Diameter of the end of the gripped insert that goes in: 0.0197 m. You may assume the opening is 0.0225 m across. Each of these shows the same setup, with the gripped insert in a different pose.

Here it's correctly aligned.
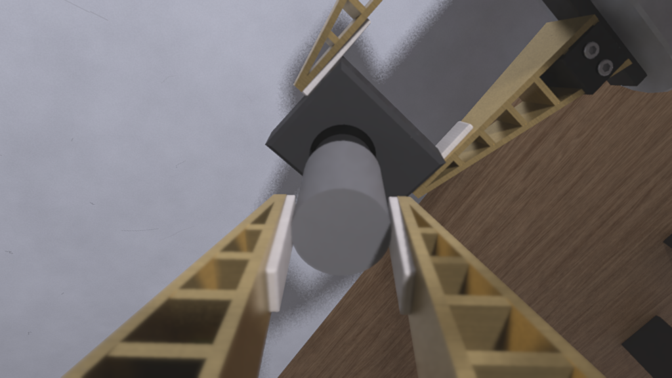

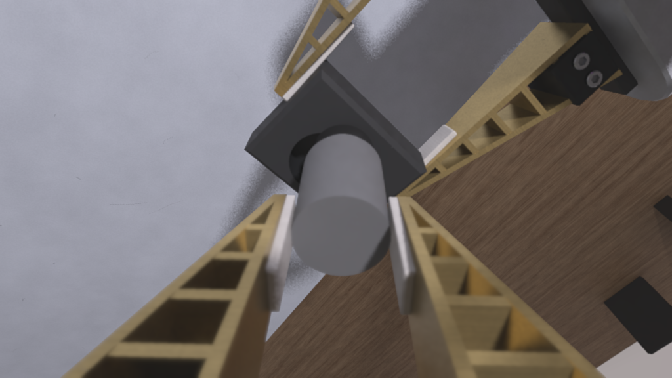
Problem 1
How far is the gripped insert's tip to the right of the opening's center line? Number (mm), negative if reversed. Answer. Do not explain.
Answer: +6.4
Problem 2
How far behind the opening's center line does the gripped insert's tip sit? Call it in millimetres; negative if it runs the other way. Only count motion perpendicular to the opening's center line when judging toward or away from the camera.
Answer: -5.9
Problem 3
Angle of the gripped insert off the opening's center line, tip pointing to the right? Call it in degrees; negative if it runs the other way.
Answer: 0
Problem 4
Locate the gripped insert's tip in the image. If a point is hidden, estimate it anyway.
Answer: [343, 152]

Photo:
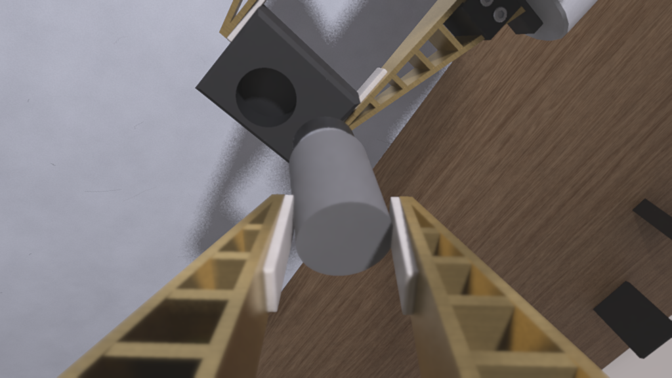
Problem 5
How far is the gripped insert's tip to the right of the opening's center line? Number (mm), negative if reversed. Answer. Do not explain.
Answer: +22.2
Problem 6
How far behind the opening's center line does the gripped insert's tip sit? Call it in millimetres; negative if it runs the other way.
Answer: +0.6
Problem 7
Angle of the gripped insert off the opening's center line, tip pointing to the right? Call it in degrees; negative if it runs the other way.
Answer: -9
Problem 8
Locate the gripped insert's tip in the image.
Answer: [323, 143]

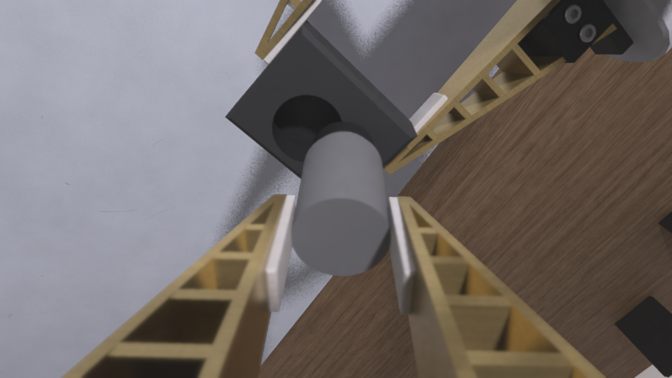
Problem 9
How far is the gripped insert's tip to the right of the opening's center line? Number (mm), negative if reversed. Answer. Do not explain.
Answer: +12.0
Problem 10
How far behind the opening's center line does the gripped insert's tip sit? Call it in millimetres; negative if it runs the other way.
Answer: +4.5
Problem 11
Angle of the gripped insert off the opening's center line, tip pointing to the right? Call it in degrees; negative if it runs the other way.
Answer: 0
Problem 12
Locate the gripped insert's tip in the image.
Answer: [343, 148]

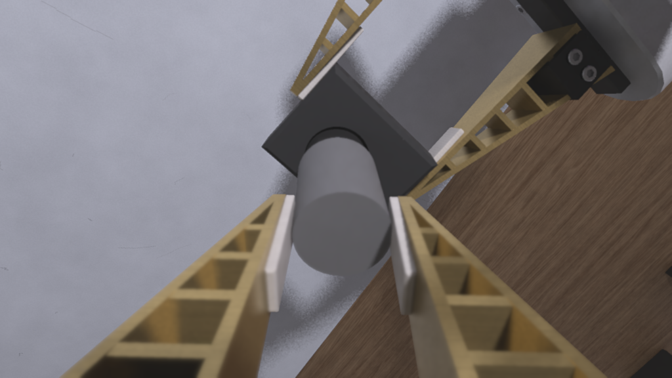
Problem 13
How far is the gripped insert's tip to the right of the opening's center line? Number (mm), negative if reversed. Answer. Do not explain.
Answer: -0.5
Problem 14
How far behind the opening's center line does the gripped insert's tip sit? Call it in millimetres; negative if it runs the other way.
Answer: -3.0
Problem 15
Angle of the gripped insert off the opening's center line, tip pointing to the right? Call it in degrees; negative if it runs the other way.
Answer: -4
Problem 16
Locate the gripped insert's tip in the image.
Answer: [335, 157]

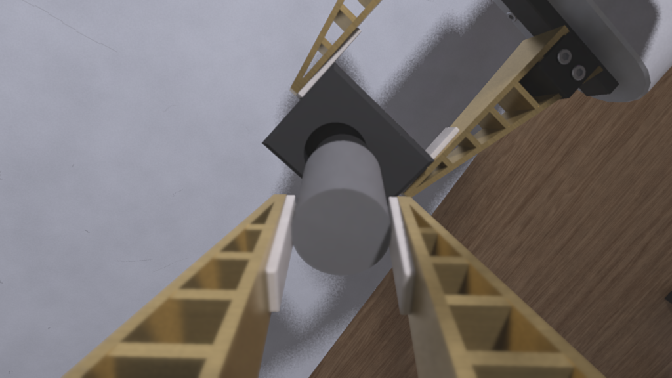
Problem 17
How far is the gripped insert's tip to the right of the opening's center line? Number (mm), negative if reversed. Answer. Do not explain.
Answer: +2.4
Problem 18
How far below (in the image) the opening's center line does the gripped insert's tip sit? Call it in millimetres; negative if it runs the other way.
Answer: +0.1
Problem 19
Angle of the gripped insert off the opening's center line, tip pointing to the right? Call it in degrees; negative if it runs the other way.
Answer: +1
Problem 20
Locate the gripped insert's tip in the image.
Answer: [342, 162]

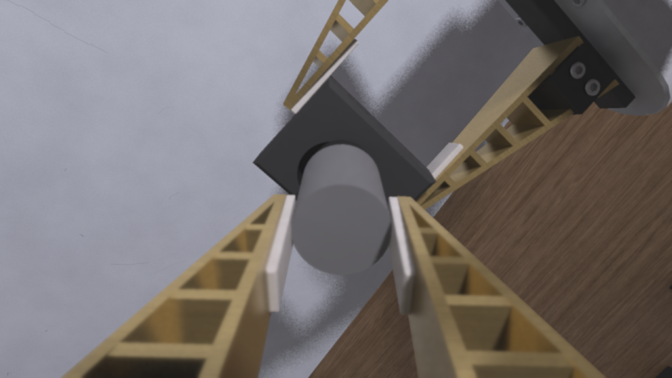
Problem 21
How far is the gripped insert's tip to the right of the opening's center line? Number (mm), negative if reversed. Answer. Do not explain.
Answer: +3.2
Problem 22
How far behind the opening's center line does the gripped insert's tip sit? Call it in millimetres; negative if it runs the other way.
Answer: -2.8
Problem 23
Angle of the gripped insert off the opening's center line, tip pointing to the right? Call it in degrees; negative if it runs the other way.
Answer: -1
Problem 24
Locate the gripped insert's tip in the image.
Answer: [341, 168]

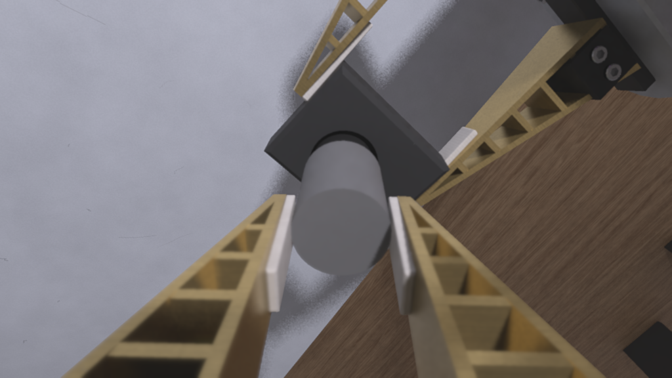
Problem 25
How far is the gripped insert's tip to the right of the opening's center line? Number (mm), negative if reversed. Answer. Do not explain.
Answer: -0.4
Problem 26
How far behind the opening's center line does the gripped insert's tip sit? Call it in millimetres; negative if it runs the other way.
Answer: -0.6
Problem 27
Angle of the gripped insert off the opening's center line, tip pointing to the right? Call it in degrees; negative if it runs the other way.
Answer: 0
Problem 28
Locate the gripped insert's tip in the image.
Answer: [342, 162]
